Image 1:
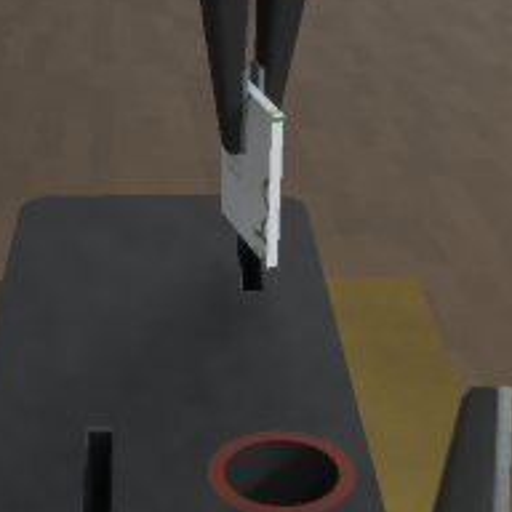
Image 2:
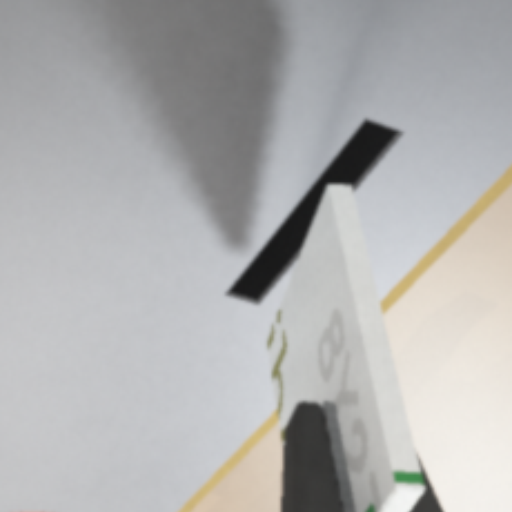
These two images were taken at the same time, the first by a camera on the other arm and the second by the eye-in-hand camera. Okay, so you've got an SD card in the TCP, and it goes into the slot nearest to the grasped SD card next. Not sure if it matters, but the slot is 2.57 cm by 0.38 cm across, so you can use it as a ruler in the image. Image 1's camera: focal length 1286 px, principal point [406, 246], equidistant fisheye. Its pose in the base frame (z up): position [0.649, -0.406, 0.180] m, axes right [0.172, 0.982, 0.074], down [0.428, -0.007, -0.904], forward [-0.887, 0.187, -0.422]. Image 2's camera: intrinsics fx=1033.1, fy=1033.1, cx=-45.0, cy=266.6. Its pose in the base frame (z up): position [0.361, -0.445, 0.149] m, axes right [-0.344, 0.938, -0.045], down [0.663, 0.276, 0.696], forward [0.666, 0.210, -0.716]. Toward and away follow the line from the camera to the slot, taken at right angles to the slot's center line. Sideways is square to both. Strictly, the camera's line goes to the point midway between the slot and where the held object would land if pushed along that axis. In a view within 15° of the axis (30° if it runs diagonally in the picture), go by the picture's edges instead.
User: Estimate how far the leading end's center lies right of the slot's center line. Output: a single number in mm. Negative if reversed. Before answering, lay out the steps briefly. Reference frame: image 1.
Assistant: Leading end at [247, 237], slot at [249, 260]
Gap along the axis ≈ 5.9 mm
Pushed straight in, it lands at [247, 264]
Its miss has a component of 2.2 px left
Scale that way ≈ 4.98 px/mm
Offset = 2.2 / 4.98 = 0.4 mm
=> -0.4
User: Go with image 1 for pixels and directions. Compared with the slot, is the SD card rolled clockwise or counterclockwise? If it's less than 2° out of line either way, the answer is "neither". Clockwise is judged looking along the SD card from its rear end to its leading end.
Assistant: Counterclockwise
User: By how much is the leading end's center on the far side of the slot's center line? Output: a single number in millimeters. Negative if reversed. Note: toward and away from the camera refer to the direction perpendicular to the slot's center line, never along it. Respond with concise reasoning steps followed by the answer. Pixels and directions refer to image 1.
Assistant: Image 1: leading end at [247, 237], slot at [249, 260]
Image 2: leading end at [304, 267], slot at [307, 219]
Let g be the gap along the axis, d the offset away from image 1's camera, and s the offset to the right in image 1
s ≈ -0.4 mm
In image 1 it looks 4.5 mm out along the axis: 0.9 g + 0.44 d = 4.5
In image 2 it looks 4.6 mm out along the axis: 0.69 g - 0.47 d + 0.55 s = 4.6
Solving: g = 5.8 mm, d = -1.7 mm
=> -1.7
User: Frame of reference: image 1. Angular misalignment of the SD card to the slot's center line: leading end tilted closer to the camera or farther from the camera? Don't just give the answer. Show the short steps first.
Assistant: Leading end at [247, 237]
30 mm back along its center line: [252, 98]
If it were straight, that would be at [252, 93]
The difference has a component of 4.6 px closer to the camera
At about 1.7 px/mm, that's 4.6 / 1.7 = 2.7 mm
Its rear end leans asin(2.7 / 30) = 5° that way, so its leading end points farther from the camera
=> Farther
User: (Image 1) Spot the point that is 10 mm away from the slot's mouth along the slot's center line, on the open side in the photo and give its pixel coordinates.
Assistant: [250, 215]
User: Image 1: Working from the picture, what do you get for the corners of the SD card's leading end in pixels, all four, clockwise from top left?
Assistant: [220, 211], [230, 209], [276, 266], [266, 268]
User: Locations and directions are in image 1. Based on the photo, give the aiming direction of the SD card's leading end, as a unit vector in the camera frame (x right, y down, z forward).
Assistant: [-0.08, 0.86, 0.50]
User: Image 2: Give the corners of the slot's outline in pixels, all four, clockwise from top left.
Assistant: [366, 121], [400, 133], [257, 302], [228, 293]
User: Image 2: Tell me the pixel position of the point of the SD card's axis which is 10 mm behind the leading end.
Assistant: [319, 346]
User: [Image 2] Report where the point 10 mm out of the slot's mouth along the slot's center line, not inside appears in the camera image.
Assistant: [327, 287]
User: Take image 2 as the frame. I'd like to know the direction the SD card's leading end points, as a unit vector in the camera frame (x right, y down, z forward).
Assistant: [0.08, -0.75, 0.65]
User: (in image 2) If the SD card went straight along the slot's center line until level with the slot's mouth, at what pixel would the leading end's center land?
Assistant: [293, 229]
